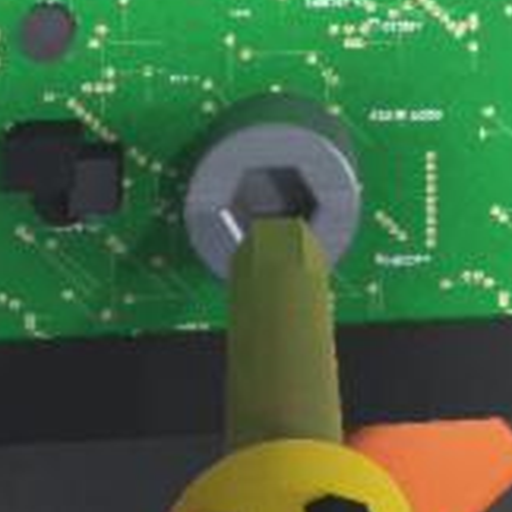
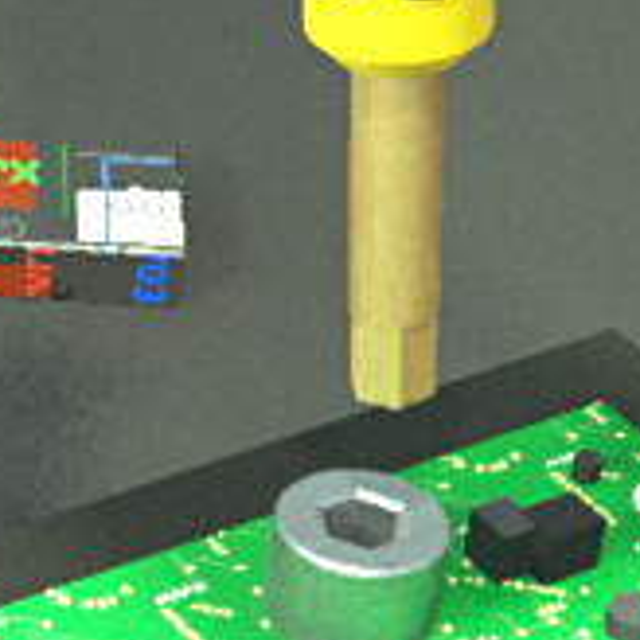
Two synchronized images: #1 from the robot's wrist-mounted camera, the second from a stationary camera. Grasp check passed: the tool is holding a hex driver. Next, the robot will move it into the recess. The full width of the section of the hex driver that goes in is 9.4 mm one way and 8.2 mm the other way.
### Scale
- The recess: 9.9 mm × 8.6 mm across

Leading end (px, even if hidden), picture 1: [277, 253]
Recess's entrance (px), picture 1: [272, 210]
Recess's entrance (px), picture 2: [363, 519]
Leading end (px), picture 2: [392, 390]
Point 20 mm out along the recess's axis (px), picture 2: [387, 367]
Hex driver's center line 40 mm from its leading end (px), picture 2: [398, 41]
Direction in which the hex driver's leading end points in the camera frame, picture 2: [0.06, 0.84, 0.54]
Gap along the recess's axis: 19 mm
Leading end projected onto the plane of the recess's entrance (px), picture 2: [369, 533]
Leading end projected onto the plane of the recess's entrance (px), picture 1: [281, 187]

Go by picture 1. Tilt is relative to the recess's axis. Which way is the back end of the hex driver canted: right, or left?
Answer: It's canted right.

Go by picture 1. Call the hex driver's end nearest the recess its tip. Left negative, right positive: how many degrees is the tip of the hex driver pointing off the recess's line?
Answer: -3°

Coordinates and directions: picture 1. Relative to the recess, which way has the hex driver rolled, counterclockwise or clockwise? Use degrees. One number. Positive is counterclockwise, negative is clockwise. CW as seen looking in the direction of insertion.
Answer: 0

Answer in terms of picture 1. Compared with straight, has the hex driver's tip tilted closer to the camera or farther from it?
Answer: Closer to the camera.

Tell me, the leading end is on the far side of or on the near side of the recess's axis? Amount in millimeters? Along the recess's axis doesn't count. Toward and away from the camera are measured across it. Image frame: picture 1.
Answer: Near side, 3 mm

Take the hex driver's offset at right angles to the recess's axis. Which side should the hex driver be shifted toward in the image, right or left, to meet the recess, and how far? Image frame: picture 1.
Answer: Left, 1 mm

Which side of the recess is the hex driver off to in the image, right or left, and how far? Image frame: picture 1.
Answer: Right, 1 mm
